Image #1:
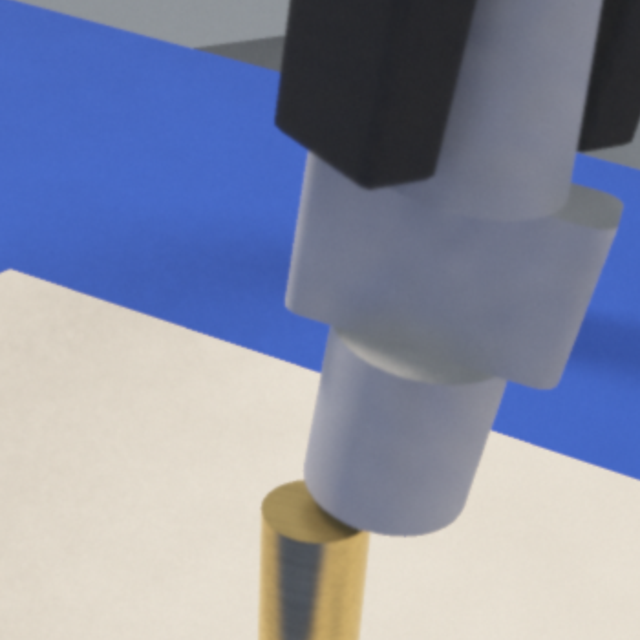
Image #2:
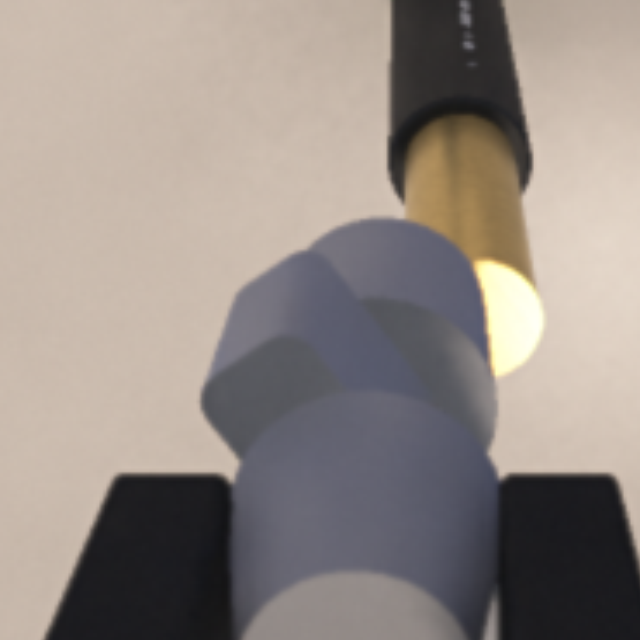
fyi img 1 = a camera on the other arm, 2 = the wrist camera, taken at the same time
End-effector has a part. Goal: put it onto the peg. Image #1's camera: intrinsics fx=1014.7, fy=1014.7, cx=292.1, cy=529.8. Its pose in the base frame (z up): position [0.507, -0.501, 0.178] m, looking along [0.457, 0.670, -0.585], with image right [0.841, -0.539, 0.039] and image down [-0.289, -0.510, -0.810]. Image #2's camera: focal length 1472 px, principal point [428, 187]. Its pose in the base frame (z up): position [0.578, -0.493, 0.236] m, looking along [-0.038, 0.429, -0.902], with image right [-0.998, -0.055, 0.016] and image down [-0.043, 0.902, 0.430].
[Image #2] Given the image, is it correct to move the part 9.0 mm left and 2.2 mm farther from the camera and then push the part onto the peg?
No. That move goes the wrong way. Swing the part's tail end 9 degrees farther from the camera, pivoting on its leading end. Move the part 9.0 mm right and 2.2 mm farther from the camera. Then guide it straight on.
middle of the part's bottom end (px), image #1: [384, 481]
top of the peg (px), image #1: [316, 509]
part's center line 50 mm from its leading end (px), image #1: [492, 70]
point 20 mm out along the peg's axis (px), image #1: [326, 362]
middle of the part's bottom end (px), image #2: [383, 315]
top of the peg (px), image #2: [473, 321]
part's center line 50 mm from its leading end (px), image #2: [361, 592]
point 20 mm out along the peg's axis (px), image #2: [483, 436]
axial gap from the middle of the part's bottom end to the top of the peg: 2.0 mm
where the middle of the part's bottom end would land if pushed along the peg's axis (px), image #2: [384, 305]
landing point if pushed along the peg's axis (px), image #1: [383, 494]
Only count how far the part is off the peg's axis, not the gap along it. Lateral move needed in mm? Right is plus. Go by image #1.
-8.1 mm
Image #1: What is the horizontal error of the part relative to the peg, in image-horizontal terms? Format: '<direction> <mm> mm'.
right 8.1 mm
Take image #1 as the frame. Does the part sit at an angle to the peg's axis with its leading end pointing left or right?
left
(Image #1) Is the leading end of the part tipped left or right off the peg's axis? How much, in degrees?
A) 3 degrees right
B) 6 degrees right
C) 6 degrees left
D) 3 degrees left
C
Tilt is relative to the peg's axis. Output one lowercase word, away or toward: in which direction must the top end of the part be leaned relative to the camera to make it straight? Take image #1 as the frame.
away
